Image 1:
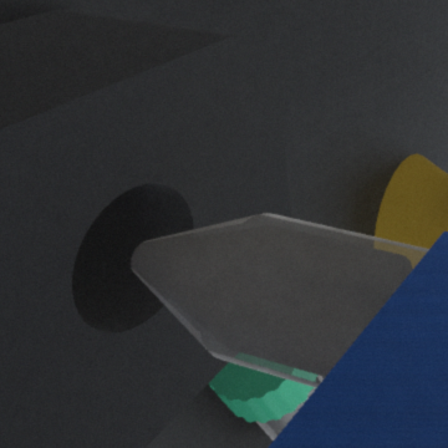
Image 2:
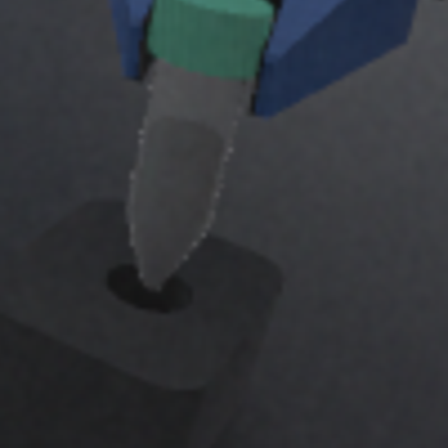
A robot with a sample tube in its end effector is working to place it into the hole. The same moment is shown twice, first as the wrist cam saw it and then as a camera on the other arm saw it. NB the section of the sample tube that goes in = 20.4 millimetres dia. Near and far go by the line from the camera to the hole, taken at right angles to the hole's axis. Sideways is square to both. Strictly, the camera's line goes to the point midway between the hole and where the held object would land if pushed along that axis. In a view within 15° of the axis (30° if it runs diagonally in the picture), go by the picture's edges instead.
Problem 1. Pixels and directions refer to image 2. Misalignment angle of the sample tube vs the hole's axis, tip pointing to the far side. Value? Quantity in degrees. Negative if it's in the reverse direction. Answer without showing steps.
0
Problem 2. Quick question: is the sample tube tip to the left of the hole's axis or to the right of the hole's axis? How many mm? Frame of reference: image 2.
0 mm
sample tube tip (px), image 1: (145, 257)
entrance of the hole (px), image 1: (139, 257)
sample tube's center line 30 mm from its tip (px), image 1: (324, 304)
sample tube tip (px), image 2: (150, 283)
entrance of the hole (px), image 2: (149, 287)
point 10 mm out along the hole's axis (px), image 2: (158, 250)
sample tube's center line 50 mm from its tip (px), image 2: (197, 87)
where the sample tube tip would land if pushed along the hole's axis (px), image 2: (149, 287)
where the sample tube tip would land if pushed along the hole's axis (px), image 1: (139, 256)
